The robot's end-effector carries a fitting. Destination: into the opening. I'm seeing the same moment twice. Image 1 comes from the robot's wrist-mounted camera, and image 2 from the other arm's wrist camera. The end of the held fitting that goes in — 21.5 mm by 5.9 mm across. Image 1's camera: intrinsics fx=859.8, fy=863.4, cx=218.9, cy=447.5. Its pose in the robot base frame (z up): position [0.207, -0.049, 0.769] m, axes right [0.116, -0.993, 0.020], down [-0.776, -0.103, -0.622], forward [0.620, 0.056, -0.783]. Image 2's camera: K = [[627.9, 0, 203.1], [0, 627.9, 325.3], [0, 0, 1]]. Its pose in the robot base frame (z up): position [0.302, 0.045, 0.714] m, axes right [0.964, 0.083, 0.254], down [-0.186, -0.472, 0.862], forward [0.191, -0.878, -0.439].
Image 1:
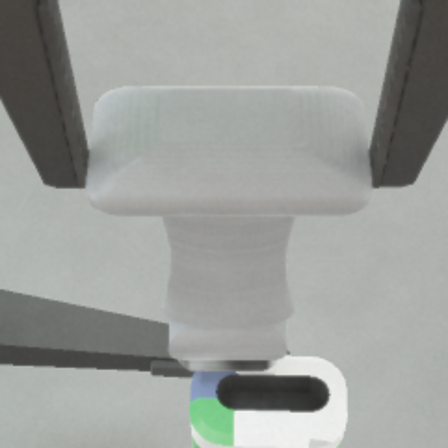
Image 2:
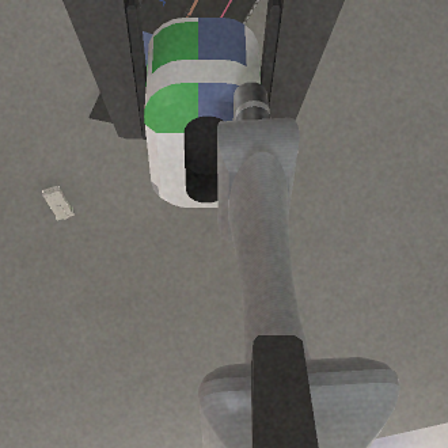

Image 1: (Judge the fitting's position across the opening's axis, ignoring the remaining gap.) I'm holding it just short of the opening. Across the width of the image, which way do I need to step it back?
To the right.
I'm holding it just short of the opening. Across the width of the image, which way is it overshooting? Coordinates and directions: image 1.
To the left.
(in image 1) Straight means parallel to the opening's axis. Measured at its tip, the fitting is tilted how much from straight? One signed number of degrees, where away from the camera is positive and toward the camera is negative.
-3°
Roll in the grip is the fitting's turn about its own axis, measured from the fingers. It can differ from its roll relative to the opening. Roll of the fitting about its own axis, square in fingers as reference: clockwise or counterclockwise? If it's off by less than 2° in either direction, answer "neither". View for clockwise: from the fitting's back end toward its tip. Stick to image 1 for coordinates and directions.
neither
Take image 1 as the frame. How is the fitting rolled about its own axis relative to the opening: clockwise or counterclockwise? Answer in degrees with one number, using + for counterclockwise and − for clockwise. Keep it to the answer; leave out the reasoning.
2
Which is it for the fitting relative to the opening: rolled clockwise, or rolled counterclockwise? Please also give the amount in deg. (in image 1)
Counterclockwise, 2°
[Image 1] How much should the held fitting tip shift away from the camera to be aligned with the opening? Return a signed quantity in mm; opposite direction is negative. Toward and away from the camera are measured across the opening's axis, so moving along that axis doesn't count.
-7
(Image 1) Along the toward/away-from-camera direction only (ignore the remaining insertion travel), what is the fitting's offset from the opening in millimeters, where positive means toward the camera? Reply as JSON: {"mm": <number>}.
{"mm": -7}
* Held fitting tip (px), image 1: x=227, y=360
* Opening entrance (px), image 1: x=273, y=392
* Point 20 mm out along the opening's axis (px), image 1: x=278, y=344
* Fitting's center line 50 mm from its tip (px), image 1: x=228, y=196
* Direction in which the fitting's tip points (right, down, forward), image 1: [0.01, 0.45, 0.89]
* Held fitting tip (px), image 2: x=248, y=126
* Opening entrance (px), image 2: x=207, y=163
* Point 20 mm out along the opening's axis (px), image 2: x=207, y=245
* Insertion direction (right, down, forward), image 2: [0.00, -0.88, 0.47]
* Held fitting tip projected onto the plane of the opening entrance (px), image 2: x=248, y=125
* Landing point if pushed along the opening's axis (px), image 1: x=227, y=360
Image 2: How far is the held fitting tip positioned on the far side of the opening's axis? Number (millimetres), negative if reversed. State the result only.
-10
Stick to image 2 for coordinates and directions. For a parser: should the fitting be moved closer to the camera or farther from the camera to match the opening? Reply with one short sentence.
It should be moved farther from the camera.
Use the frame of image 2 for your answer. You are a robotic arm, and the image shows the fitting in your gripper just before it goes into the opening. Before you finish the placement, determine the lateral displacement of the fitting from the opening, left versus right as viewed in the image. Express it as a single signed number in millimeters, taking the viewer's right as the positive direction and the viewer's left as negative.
+8 mm
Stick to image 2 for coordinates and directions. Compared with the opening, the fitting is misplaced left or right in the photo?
Right
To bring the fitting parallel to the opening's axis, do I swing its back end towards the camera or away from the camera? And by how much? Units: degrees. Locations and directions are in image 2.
0°
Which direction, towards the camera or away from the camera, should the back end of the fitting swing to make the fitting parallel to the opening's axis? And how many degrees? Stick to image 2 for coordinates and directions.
0°
